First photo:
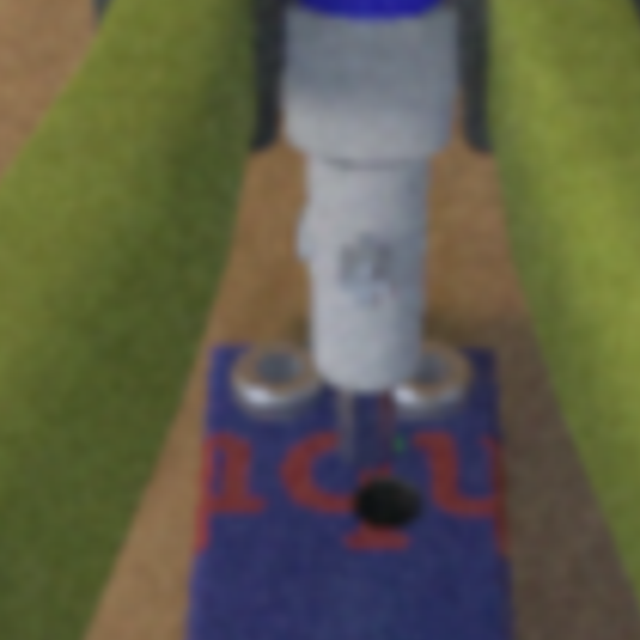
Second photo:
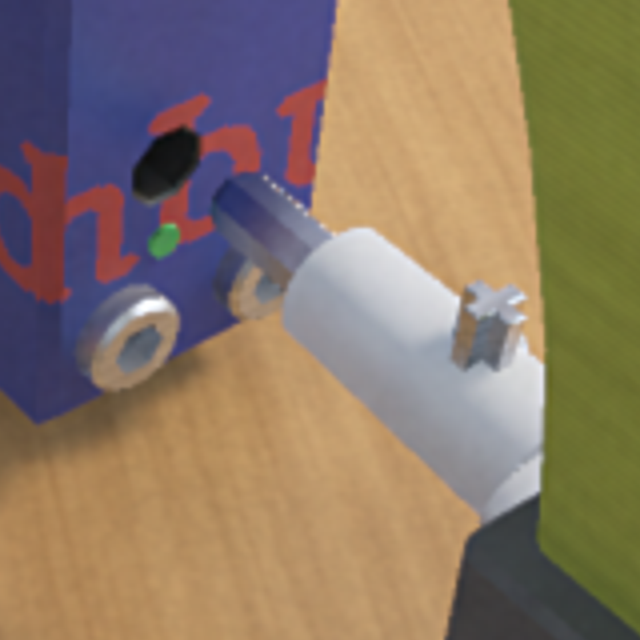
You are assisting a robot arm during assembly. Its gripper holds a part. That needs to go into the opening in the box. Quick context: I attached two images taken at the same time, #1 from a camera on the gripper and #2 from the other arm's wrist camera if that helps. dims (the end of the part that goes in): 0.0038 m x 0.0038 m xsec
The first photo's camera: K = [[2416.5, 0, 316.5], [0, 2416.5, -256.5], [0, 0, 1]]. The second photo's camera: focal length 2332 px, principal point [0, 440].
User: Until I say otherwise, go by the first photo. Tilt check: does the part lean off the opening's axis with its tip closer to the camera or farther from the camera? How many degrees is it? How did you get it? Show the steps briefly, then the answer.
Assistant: Tip at [367, 456]
30 mm back along its center line: [369, 56]
If it were straight, that would be at [367, 67]
The difference has a component of 10.9 px farther from the camera
At about 9.5 px/mm, that's 10.9 / 9.5 = 1.1 mm
Its tail end leans asin(1.1 / 30) = 2° that way, so its tip points closer to the camera
Answer: Closer, 2°
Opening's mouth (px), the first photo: [386, 503]
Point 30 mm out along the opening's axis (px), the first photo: [389, 123]
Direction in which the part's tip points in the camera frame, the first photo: [0.00, 0.91, 0.41]
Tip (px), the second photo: [231, 195]
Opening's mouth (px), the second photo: [166, 166]
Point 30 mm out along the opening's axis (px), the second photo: [563, 493]
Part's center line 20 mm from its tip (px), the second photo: [489, 420]
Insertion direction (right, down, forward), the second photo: [-0.59, -0.58, 0.56]
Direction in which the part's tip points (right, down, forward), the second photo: [-0.58, -0.61, 0.54]
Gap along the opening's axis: 4.0 mm
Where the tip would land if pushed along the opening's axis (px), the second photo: [185, 157]
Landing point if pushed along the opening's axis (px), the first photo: [367, 503]
